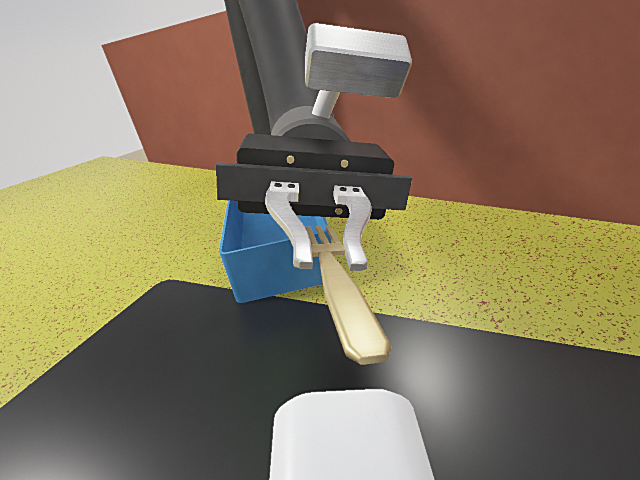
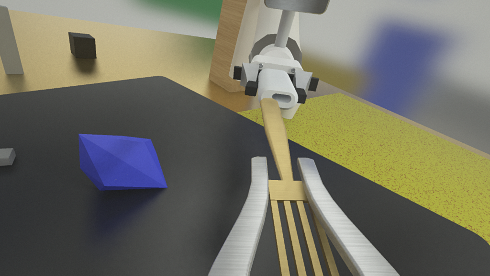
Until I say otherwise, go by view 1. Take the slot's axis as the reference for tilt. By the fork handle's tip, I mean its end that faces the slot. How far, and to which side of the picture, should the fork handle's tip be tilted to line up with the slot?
8° to the left
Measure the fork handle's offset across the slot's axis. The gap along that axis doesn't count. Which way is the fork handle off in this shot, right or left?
It's off to the right.
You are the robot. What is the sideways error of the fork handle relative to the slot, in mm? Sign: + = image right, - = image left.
+11 mm
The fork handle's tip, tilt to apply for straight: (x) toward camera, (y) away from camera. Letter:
y
